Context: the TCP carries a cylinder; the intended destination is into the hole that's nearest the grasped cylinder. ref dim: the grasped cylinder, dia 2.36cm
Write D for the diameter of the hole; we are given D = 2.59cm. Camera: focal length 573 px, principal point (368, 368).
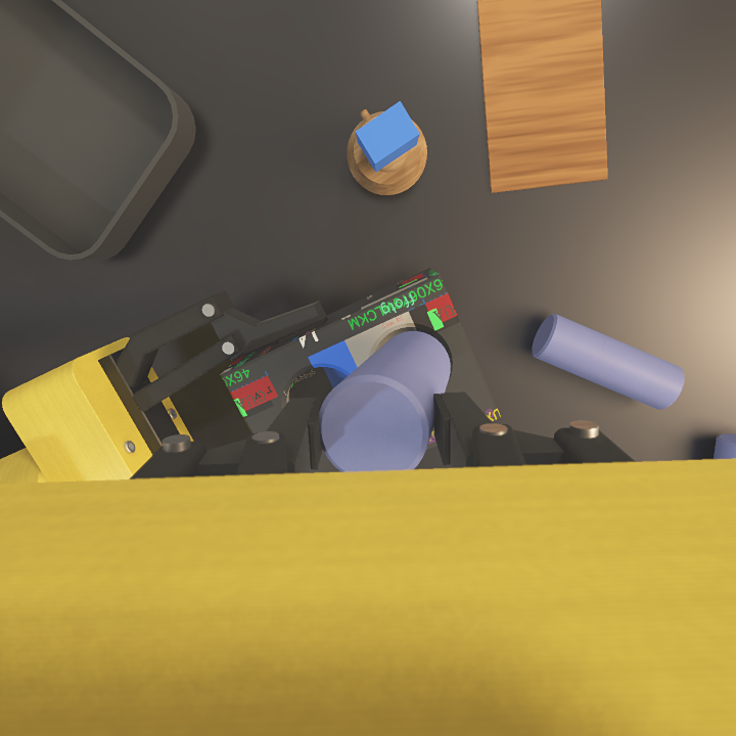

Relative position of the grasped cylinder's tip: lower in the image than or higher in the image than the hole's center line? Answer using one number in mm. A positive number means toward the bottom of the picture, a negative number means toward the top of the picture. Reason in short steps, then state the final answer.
Tip at (413, 366), hole at (410, 365)
Gap along the axis ≈ 11.1 mm
Pushed straight in, it lands at (411, 359)
Its miss has a component of 5.5 px toward the top of the picture
Scale that way ≈ 2.85 px/mm
Offset = 5.5 / 2.85 = 1.9 mm
Answer: -1.9
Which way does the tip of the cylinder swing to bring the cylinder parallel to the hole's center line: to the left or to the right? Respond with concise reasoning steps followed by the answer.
Tip at (413, 366)
50 mm back along its center line: (387, 406)
If it were straight, that would be at (428, 414)
The difference has a component of 41.2 px to the left
At about 4.19 px/mm, that's 41.2 / 4.19 = 9.8 mm
Its rear end leans asin(9.8 / 50) = 11° that way, so its tip points to the right
Answer: Left
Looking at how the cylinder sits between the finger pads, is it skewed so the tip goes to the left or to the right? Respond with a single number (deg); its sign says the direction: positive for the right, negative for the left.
+11
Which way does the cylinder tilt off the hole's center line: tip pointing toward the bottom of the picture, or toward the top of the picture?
Down
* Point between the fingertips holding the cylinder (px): (378, 416)
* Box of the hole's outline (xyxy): [372, 327, 448, 401]
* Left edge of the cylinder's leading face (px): (381, 365)
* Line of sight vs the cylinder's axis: 13 degrees
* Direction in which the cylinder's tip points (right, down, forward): [0.20, -0.19, 0.96]
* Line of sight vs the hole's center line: 13 degrees
